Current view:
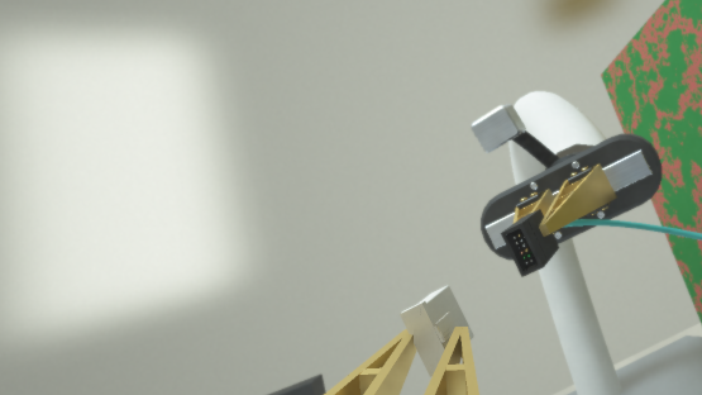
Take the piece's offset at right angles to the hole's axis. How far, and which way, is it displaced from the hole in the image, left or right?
1.5 mm left
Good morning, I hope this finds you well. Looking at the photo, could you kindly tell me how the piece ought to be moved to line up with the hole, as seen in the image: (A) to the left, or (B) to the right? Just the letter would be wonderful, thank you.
B
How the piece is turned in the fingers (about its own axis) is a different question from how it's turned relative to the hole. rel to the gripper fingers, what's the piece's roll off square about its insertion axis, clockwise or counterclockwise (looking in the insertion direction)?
counterclockwise
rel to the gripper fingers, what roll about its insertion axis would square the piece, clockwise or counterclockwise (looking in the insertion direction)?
clockwise
